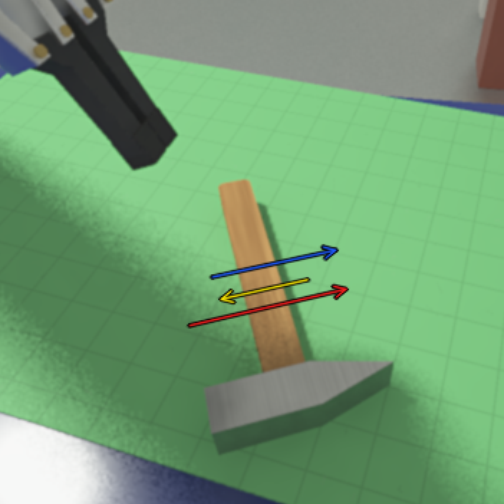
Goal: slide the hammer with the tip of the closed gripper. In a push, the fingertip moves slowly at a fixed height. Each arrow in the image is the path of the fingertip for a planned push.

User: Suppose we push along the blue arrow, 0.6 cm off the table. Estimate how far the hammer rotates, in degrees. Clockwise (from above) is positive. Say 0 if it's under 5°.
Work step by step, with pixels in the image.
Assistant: The push goes from [212, 277] to [335, 250].
In the image, it goes mostly right.
The center of mass is at [283, 386]. Projected to the push's height, it's at [283, 392].
The push's line passes above the center of mass.
Pushing right, above the center of mass, turns it clockwise.
Answer: 37
